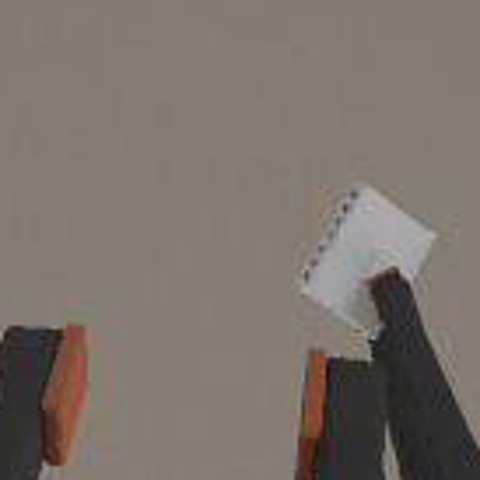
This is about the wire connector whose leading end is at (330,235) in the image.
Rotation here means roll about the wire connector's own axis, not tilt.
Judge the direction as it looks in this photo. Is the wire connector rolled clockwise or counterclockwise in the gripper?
counterclockwise

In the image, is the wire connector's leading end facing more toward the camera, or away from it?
toward
